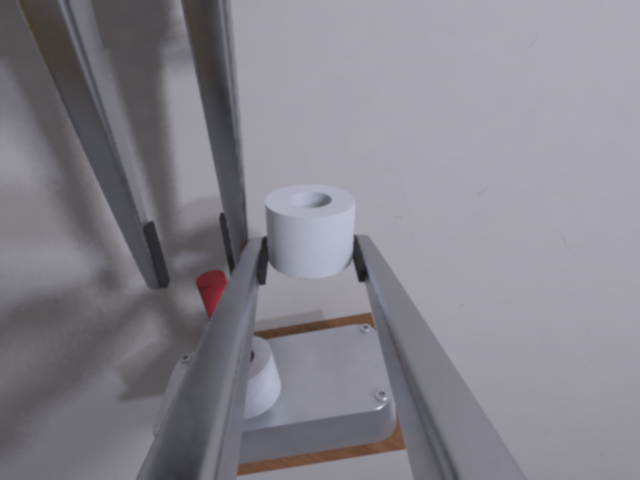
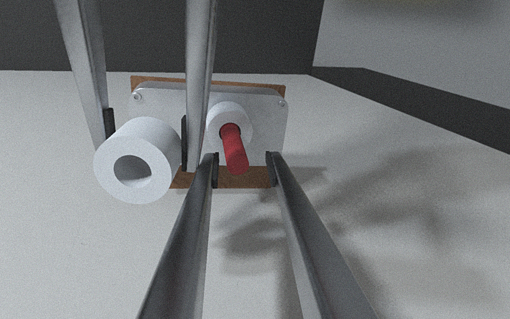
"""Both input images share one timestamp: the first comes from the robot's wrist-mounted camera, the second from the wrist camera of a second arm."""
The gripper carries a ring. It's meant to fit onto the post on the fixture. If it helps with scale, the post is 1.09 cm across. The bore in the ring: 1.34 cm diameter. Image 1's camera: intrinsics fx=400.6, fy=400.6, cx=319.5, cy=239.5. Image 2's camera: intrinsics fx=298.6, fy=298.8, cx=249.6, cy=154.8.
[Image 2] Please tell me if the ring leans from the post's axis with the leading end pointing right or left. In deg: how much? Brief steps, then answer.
Leading end at (150, 148)
20 mm back along its center line: (132, 171)
If it were straight, that would be at (142, 172)
The difference has a component of 9.9 px left
At about 2.95 px/mm, that's 9.9 / 2.95 = 3.4 mm
Its rear end leans asin(3.4 / 20) = 10° that way, so its leading end points right
So: right, 10°
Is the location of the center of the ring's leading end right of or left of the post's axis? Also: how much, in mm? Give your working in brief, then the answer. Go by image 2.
Leading end at (150, 148), post at (238, 165)
Gap along the axis ≈ 8.4 mm
Pushed straight on, it lands at (153, 139)
Its miss has a component of 84.7 px left
Scale that way ≈ 2.2 px/mm
Offset = 84.7 / 2.2 = 38.5 mm
So: left, 38.5 mm
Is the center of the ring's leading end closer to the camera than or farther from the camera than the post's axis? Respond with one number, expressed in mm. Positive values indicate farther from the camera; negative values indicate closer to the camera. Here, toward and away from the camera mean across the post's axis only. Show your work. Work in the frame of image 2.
Image 2: leading end at (150, 148), post at (238, 165)
Image 1: leading end at (310, 256), post at (210, 277)
Let g be the gap along the axis, d the offset away from image 2's camera, and s the offset to the right in image 2
s ≈ -38.4 mm
In image 2 it looks -15.7 mm out along the axis: 0.49 g + 0.84 d + 0.24 s = -15.7
In image 1 it looks -4.4 mm out along the axis: 0.88 g + 0.45 d + 0.16 s = -4.4
Solving: g = 8.4 mm, d = -12.6 mm
So: -12.6
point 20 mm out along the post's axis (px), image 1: (193, 229)
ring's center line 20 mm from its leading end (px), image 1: (310, 200)
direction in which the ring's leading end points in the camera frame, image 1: [0.00, 0.89, 0.46]
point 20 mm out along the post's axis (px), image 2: (243, 187)
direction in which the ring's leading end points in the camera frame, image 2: [0.01, -0.44, 0.90]
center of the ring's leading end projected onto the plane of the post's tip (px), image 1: (314, 277)
